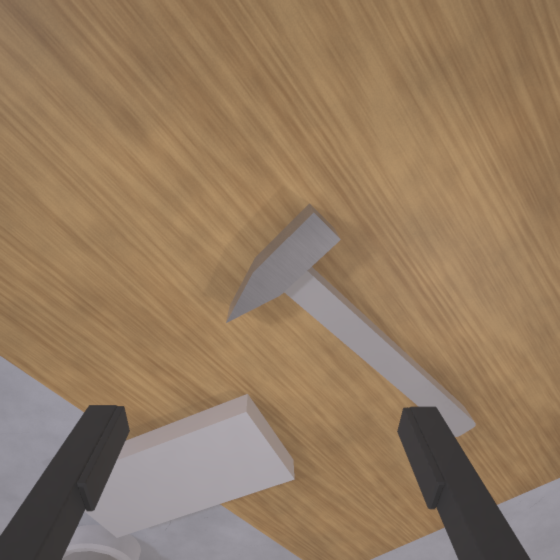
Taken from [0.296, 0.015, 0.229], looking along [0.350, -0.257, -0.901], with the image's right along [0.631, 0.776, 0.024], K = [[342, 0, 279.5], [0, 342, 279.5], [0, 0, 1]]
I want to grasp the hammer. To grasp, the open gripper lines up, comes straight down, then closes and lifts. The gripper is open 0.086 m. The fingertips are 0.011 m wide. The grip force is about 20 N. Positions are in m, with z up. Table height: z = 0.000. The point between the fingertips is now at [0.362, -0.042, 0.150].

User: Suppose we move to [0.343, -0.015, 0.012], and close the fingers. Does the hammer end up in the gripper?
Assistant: No.
